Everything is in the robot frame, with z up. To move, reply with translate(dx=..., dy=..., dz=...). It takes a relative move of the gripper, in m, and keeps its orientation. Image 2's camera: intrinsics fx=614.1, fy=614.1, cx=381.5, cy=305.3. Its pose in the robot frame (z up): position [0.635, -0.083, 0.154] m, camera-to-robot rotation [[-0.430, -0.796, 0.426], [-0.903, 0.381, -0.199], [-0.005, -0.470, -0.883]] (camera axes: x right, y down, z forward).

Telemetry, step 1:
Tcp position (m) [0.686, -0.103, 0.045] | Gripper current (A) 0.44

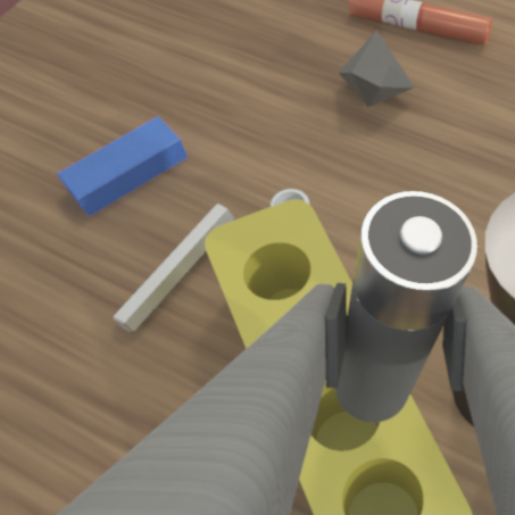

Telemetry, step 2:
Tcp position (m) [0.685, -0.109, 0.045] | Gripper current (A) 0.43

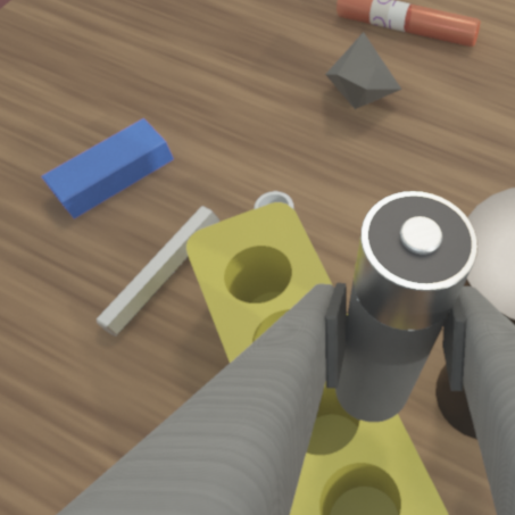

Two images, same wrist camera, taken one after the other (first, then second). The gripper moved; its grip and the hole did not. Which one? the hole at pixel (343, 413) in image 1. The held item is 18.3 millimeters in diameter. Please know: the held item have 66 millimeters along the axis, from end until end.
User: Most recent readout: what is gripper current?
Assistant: 0.43 A
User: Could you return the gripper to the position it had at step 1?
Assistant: translate(dx=0.001, dy=0.006, dz=0.000)
